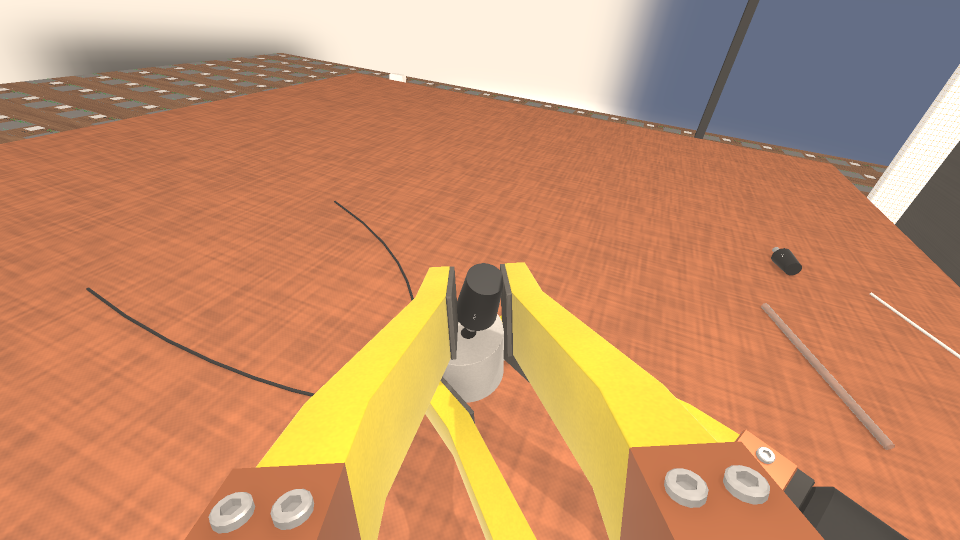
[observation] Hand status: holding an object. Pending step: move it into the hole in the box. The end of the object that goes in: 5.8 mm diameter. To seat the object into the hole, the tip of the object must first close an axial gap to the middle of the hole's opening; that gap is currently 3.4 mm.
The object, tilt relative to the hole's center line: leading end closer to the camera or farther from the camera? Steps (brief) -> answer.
Leading end at (471, 325)
30 mm back along its center line: (483, 286)
If it were straight, that would be at (467, 272)
The difference has a component of 12.7 px closer to the camera
At about 1.91 px/mm, that's 12.7 / 1.91 = 6.6 mm
Its tail end leans asin(6.6 / 30) = 13° that way, so its leading end points farther from the camera
Final answer: farther

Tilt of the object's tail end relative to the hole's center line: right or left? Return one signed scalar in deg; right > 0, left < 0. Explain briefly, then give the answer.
Leading end at (471, 325)
30 mm back along its center line: (483, 286)
If it were straight, that would be at (467, 272)
The difference has a component of 13.8 px right
At about 2.76 px/mm, that's 13.8 / 2.76 = 5.0 mm
Its tail end leans asin(5.0 / 30) = 10° that way, so its leading end points left
Final answer: 10

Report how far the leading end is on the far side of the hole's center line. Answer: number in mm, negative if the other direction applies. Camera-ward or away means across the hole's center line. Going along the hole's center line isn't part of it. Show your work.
Leading end at (471, 325), hole at (468, 332)
Gap along the axis ≈ 3.4 mm
Pushed straight in, it lands at (472, 330)
Its miss has a component of 1.5 px farther from the camera
Scale that way ≈ 1.86 px/mm
Offset = 1.5 / 1.86 = 0.8 mm
Final answer: 0.8
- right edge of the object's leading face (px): (478, 325)
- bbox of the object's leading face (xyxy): [464, 319, 478, 331]
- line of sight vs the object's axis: 29 degrees
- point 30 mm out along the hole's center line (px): (464, 281)
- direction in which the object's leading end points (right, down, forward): [-0.15, 0.57, 0.81]
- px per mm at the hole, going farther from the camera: 1.9
